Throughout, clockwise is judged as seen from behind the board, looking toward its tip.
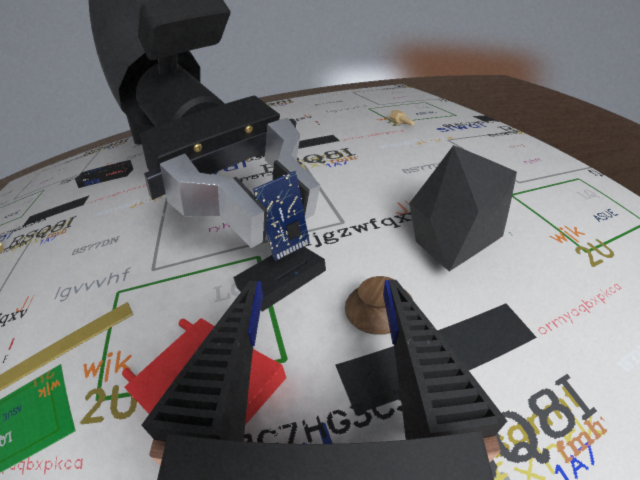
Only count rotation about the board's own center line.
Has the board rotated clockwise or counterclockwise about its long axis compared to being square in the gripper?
clockwise
